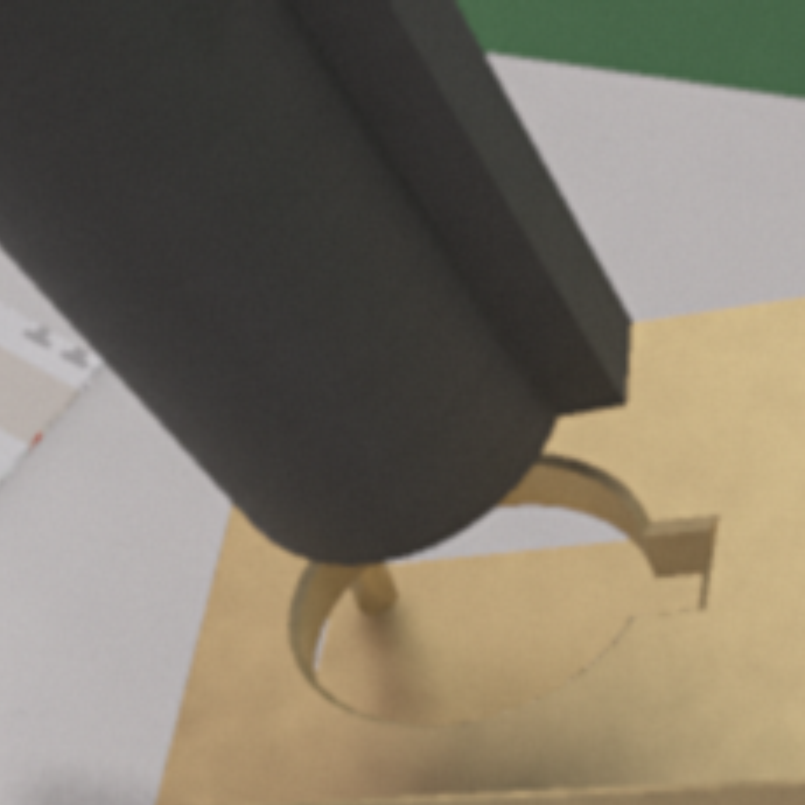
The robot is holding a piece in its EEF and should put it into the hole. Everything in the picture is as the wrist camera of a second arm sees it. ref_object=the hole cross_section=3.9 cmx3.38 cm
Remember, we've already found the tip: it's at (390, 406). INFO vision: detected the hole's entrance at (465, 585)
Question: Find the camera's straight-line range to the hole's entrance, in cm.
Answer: 26.3 cm
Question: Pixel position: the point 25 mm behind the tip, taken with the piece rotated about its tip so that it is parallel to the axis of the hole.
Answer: (318, 200)
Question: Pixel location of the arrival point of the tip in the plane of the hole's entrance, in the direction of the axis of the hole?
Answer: (456, 594)
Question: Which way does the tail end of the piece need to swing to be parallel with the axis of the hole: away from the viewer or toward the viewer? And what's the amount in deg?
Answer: 13.5 degrees away
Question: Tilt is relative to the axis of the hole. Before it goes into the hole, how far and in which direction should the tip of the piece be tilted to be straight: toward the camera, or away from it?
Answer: 13.5° toward the camera
